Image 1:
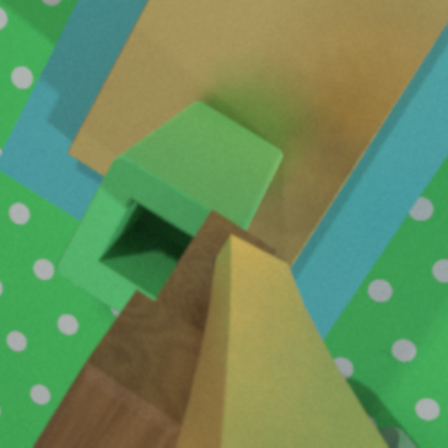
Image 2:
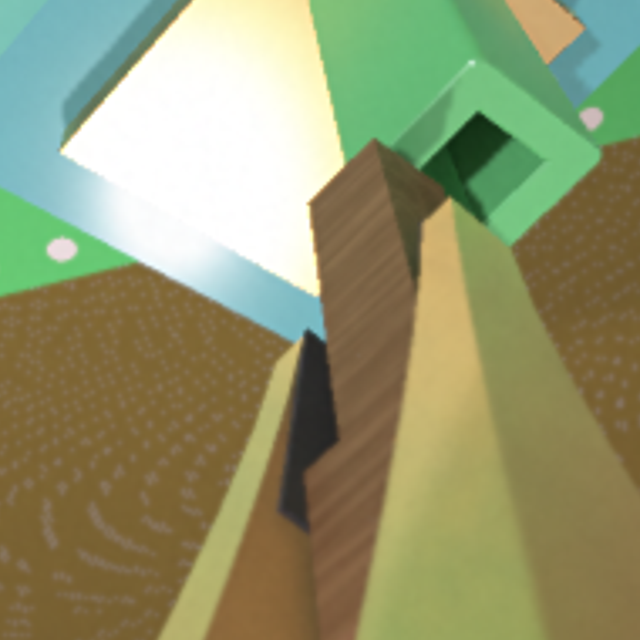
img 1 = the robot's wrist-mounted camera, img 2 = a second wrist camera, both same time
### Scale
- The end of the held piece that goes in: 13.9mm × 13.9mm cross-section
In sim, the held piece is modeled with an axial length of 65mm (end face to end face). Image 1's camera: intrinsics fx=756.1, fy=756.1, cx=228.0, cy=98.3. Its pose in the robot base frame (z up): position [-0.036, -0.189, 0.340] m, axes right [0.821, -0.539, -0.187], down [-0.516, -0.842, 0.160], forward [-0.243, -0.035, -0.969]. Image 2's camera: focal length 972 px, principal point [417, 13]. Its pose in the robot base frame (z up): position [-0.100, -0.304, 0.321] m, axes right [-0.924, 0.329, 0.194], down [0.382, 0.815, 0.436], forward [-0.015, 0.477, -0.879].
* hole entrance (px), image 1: [146, 252]
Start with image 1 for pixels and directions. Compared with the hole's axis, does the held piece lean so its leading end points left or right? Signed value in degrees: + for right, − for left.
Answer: -0.8
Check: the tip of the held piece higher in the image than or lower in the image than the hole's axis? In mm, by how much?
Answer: higher, 2 mm
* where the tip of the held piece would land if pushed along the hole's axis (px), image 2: [370, 173]
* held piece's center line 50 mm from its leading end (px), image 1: [154, 407]
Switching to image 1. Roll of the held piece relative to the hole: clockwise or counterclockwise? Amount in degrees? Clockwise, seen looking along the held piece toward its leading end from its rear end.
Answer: clockwise, 1.5 deg
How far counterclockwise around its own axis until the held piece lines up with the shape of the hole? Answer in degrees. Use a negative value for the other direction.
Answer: 1.5
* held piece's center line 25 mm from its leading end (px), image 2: [404, 312]
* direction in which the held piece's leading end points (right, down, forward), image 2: [-0.18, -0.43, 0.89]
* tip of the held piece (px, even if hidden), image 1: [225, 257]
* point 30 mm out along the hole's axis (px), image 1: [91, 319]
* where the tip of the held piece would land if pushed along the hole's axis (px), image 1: [229, 249]
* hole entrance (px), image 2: [479, 172]
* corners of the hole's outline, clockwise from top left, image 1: [131, 200], [197, 242], [160, 302], [96, 262]
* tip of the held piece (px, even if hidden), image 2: [374, 191]
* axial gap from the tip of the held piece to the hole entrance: 4 mm
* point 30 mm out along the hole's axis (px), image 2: [539, 311]
